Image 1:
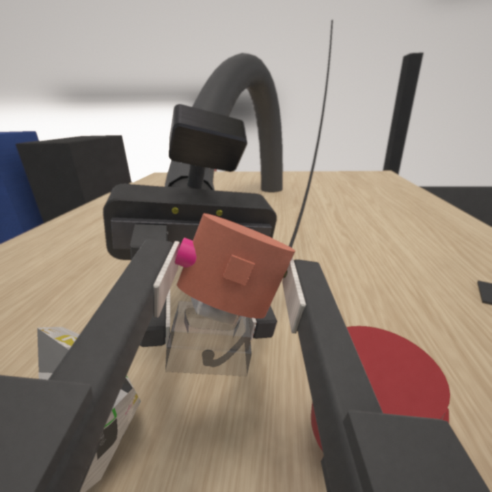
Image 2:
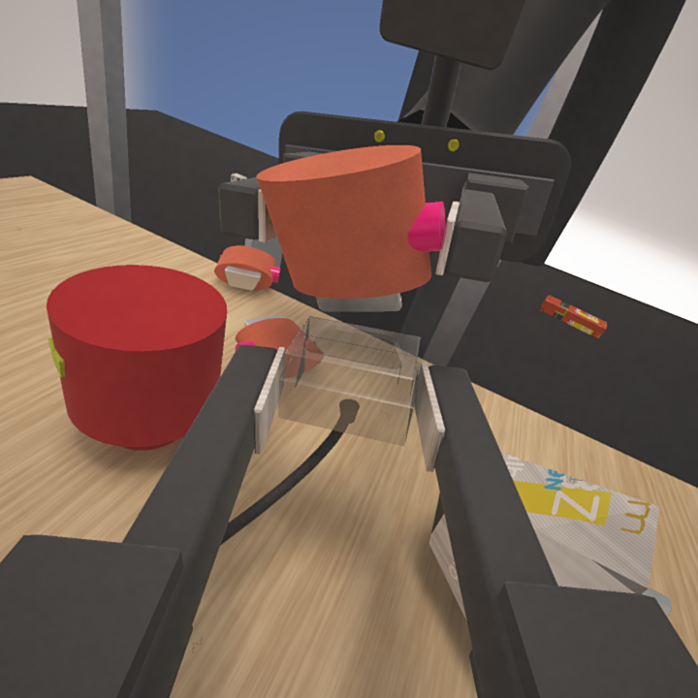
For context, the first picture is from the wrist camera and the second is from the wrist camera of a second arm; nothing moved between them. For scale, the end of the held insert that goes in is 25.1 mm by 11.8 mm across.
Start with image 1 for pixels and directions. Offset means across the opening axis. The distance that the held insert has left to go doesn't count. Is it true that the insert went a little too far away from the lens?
No

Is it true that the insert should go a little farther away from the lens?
Yes

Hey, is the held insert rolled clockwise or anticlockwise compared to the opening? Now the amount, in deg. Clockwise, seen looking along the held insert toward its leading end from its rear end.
clockwise, 3 degrees

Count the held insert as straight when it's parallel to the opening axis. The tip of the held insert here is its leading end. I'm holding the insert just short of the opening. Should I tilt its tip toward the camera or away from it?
Away from the camera.

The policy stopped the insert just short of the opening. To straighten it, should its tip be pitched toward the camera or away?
Its tip should be pitched away from the camera.
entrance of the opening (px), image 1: x=213, y=317
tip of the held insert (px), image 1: x=215, y=314
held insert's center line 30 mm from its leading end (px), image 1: x=241, y=253
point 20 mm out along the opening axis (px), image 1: x=217, y=282
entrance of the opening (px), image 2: x=356, y=344
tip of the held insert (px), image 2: x=363, y=300
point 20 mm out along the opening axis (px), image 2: x=363, y=280
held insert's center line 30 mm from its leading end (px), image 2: x=342, y=202
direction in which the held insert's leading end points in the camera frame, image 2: [0.20, 0.75, 0.63]
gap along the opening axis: 9.6 mm
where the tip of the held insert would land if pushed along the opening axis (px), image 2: x=360, y=327
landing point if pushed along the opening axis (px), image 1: x=213, y=331
